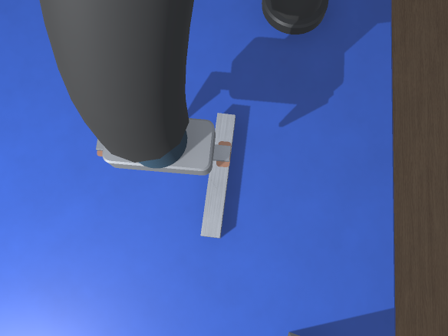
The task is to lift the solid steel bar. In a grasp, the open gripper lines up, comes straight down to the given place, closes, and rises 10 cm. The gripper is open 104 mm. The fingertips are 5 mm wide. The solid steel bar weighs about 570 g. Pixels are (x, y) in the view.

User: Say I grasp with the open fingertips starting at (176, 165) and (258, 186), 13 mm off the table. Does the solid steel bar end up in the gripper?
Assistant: Yes.
